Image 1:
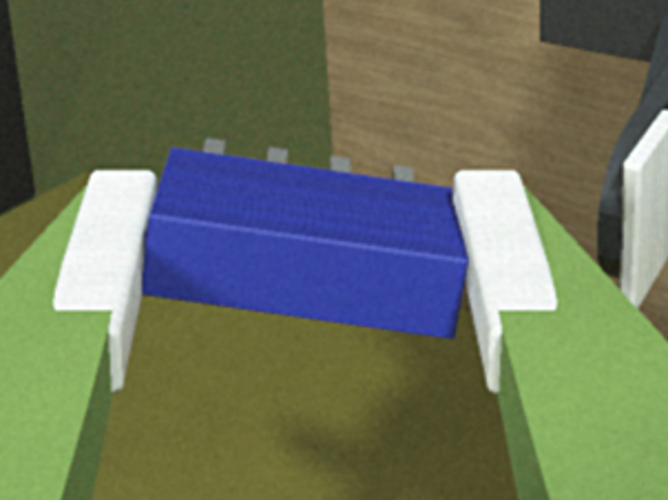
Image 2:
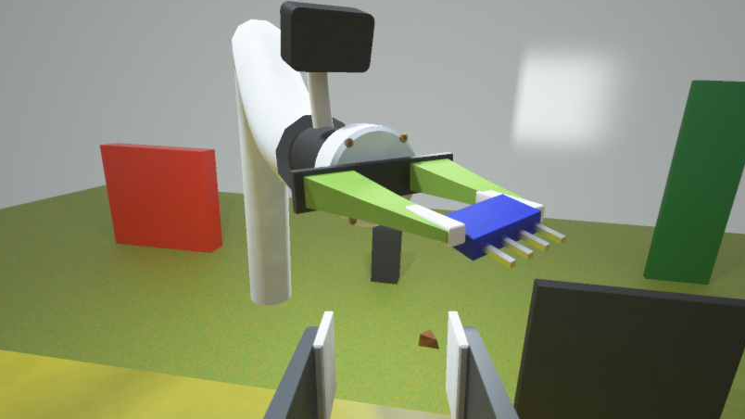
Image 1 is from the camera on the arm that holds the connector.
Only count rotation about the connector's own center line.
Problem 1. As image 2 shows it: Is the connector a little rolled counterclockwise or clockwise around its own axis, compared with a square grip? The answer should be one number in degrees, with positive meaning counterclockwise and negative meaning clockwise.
8.3
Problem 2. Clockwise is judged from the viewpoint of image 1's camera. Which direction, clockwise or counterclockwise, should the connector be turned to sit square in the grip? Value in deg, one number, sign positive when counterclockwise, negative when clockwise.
8.3
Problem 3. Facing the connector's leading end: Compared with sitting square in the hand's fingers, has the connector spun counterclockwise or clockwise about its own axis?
Counterclockwise
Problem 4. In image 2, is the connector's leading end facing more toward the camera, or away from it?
Toward
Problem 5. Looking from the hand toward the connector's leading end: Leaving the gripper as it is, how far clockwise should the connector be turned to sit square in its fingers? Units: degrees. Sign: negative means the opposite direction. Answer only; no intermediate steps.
-8.3
